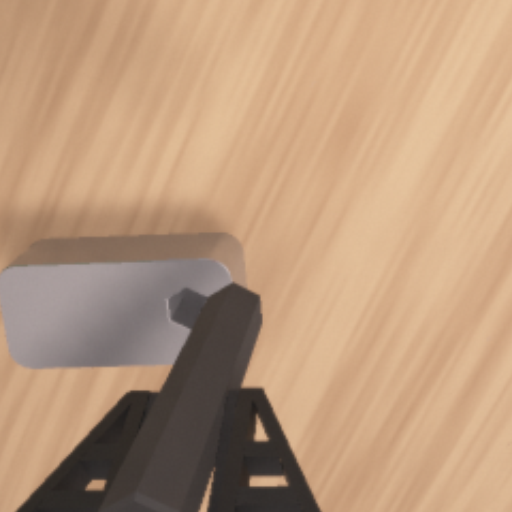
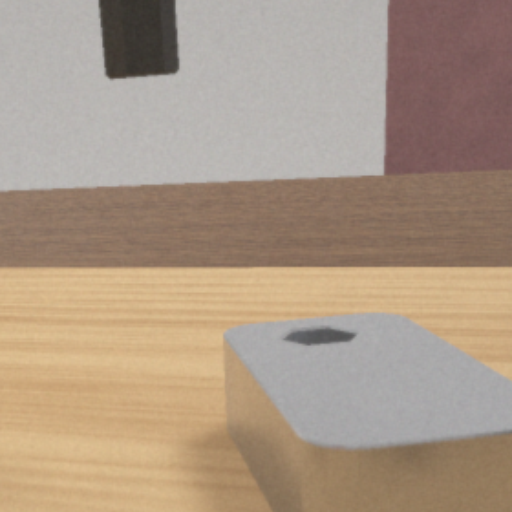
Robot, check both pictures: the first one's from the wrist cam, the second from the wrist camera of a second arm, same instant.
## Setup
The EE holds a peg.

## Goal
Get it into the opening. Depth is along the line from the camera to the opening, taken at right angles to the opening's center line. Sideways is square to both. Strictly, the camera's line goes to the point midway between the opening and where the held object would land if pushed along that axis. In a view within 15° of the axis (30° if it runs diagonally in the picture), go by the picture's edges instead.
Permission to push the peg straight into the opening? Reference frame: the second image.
No. Move the peg 29.0 mm to the right and 20.5 mm nearer to the camera. Then push it straight in.
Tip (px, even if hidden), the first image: (236, 307)
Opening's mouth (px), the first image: (188, 309)
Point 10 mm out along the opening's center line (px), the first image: (178, 329)
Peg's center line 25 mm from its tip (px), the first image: (206, 380)
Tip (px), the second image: (142, 76)
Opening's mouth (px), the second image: (319, 334)
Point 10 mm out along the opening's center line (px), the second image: (319, 276)
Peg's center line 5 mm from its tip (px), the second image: (140, 45)
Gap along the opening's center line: 42.8 mm
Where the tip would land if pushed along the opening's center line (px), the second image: (159, 317)
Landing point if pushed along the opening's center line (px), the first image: (268, 226)
